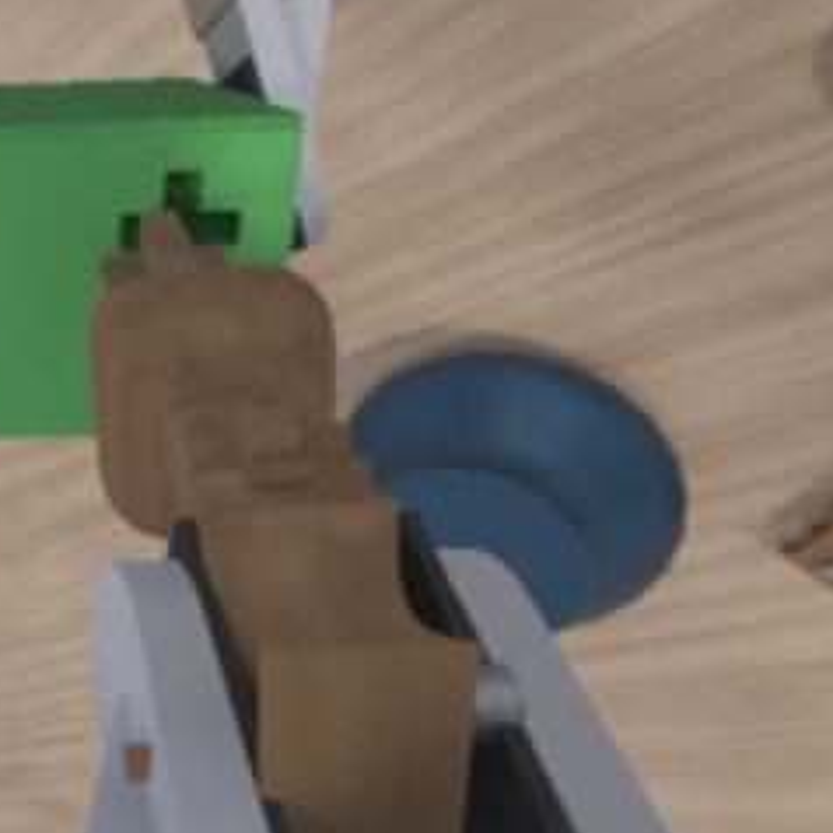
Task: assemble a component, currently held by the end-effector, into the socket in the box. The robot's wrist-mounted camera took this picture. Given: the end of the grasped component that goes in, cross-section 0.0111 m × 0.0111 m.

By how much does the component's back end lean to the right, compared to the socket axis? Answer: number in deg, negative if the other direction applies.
-5
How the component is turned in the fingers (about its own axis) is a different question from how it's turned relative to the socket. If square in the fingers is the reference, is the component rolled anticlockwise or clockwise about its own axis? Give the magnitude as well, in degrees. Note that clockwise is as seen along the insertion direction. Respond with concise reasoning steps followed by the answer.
Across its tip, its midline runs from [102, 272] to [216, 258]
Square in the fingers, that would run from [102, 265] to [215, 266]
So it's rolled about 8° anticlockwise
So: 8 degrees anticlockwise
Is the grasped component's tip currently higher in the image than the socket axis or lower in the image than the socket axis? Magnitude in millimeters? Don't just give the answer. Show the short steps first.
Tip at [159, 265], socket at [179, 230]
Gap along the axis ≈ 1.5 mm
Pushed straight in, it lands at [155, 262]
Its miss has a component of 32.5 px toward the bottom of the picture
Scale that way ≈ 10.2 px/mm
Offset = 32.5 / 10.2 = 3.2 mm
So: 3.2 mm lower
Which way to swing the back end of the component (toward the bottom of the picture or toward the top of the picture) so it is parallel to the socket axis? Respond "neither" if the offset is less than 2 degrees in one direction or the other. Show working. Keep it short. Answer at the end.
Tip at [159, 265]
50 mm back along its center line: [278, 591]
If it were straight, that would be at [377, 499]
The difference has a component of 99.8 px toward the bottom of the picture
At about 16.5 px/mm, that's 99.8 / 16.5 = 6.0 mm
Its back end leans asin(6.0 / 50) = 7° that way, so its tip points toward the top of the picture
So: Up
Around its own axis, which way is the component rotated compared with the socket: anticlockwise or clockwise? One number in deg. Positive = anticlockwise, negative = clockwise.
7
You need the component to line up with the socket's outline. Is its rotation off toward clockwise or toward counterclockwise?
It's off toward counterclockwise.
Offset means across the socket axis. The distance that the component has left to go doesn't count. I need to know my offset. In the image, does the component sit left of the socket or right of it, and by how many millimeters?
Left of it, 2.0 mm
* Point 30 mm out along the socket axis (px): [285, 322]
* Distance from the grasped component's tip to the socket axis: 3.7 mm
